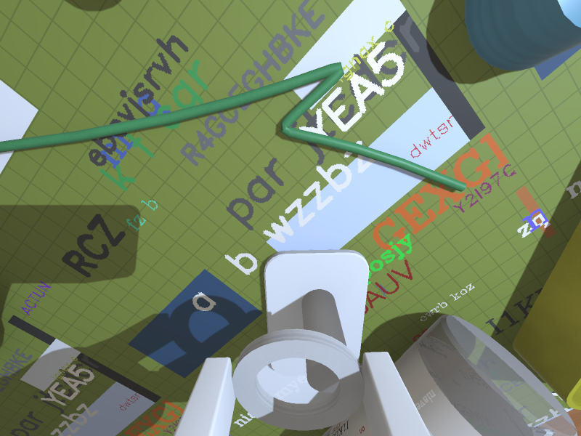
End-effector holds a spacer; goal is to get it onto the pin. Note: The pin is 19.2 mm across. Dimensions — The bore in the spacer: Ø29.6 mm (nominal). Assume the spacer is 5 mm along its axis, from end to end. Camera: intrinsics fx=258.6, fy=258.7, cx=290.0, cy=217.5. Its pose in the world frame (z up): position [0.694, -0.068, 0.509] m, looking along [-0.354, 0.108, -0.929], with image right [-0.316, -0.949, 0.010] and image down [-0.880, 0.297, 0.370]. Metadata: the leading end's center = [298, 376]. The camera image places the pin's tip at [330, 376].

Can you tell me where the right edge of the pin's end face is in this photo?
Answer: [353, 374]
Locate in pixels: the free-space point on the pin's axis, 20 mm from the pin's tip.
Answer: [339, 432]
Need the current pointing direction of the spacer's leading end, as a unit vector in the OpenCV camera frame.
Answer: [0.06, -0.38, 0.92]
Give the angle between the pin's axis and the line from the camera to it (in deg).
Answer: 54°
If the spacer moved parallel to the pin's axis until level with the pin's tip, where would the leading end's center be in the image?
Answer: [297, 352]
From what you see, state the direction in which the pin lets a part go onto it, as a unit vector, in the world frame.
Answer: [0.00, 0.00, -1.00]
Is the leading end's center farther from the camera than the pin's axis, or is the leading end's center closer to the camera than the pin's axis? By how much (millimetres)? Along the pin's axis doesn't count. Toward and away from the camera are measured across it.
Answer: Closer, 15 mm
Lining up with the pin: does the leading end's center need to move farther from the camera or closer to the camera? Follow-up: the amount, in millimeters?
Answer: Farther, 15 mm
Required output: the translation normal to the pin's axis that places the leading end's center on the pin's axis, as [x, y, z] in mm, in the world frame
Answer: [-17.4, -8.7, 0.0]
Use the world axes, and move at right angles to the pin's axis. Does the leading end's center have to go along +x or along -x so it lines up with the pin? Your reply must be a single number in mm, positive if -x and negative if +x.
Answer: 17
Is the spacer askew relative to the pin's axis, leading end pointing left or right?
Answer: Right
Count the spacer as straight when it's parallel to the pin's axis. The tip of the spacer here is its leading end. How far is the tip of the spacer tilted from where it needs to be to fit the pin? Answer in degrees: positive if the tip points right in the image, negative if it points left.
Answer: +4°
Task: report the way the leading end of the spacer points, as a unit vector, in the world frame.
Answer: [-0.01, -0.06, -1.00]
